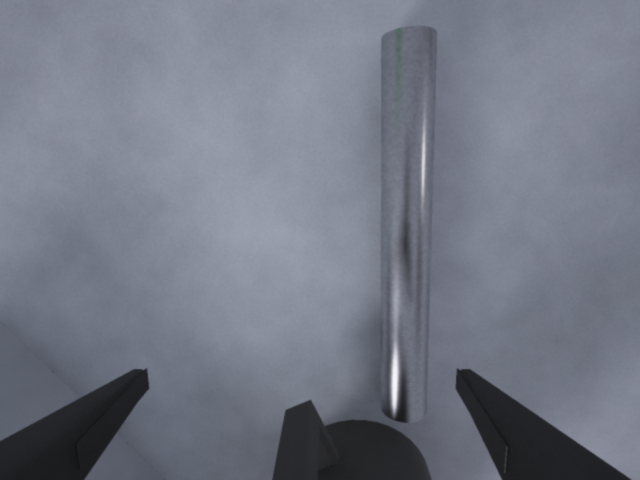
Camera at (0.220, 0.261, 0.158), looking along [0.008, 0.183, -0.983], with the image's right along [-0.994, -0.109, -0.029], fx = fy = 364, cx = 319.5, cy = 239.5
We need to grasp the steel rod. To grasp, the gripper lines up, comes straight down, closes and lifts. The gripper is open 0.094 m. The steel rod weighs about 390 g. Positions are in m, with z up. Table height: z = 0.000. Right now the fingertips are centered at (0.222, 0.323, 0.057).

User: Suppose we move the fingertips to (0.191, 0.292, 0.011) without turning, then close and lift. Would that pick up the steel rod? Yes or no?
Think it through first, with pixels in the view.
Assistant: Open fingertips: (277, 257) and (506, 254)
Their height above the table: 0.011 m
Way in: clear.
The fingers overlap it by 0.010 m from their tips.
Width at the pads: 0.020 m
Once gripped, the pads press on it about 5° from head-on.
Weight: about 390 g
Center of mass: (405, 239), 0.007 m horizontally from the middle of where it's gripped
The pads can hold that.
Answer: Yes

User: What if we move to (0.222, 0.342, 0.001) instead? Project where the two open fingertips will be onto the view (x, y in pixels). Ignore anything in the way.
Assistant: (206, 348) and (407, 348)

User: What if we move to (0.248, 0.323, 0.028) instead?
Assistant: (117, 329) and (359, 328)
